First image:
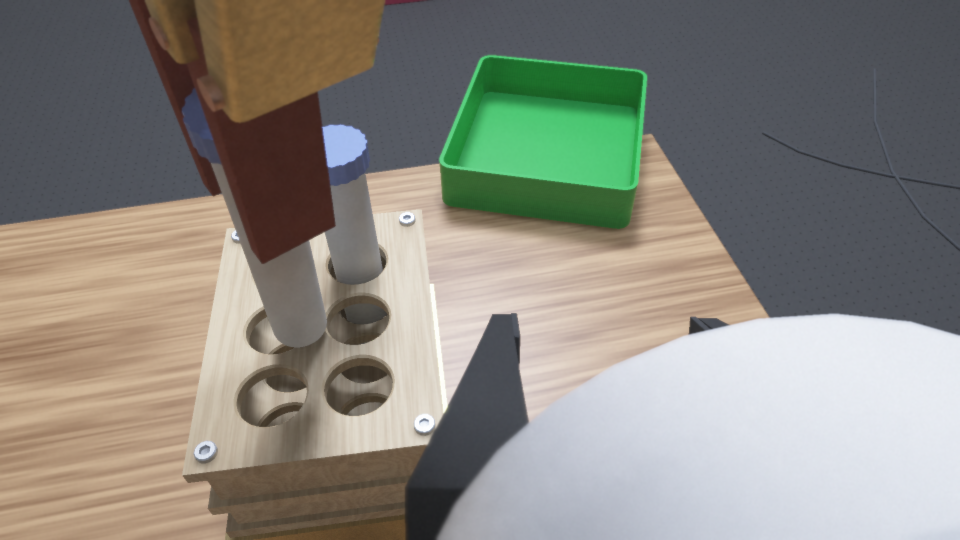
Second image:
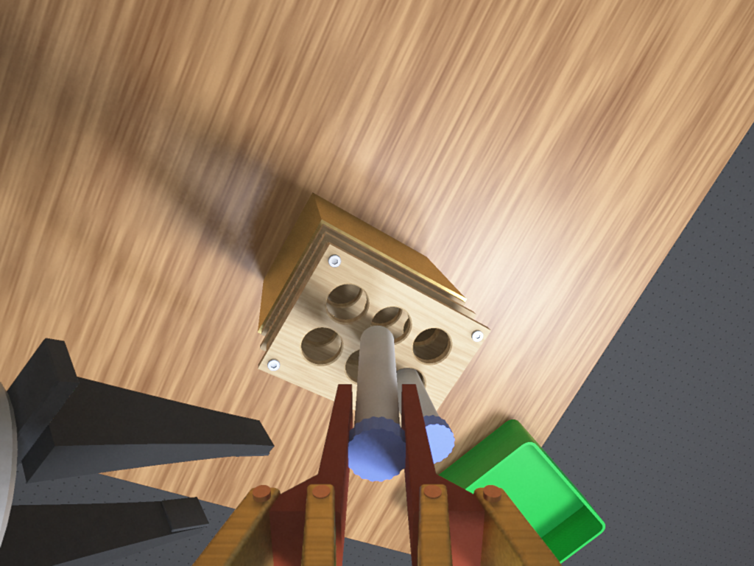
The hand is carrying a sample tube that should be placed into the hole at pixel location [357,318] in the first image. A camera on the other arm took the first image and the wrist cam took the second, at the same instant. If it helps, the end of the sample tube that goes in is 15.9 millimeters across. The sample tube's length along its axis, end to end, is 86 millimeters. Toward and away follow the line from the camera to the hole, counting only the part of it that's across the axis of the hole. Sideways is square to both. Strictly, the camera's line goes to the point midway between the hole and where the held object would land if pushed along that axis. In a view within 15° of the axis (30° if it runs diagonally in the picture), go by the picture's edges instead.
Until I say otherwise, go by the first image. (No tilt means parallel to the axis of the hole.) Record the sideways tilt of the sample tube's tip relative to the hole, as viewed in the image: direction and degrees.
Left, 2°
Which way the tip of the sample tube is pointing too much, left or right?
It points too much to the left.
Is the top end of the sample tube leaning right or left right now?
Right
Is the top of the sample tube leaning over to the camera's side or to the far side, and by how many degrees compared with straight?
To the camera's side, 10 degrees.
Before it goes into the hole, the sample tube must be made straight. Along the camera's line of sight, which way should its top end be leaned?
Away from the camera
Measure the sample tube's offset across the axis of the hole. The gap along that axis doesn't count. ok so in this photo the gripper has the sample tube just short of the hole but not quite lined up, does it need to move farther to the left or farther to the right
farther to the right
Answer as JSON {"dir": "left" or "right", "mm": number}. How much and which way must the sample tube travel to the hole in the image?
{"dir": "right", "mm": 17.0}
